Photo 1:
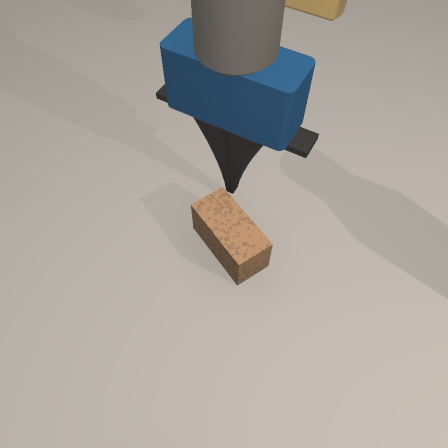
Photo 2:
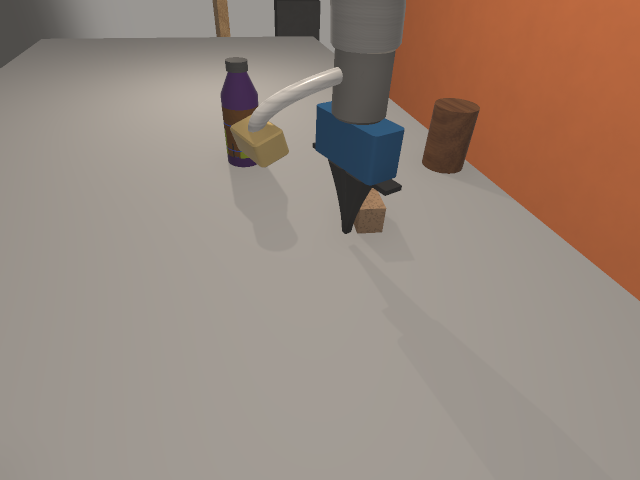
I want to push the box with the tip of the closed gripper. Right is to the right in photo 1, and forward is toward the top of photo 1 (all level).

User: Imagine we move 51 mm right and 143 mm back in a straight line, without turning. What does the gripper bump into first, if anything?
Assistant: The box
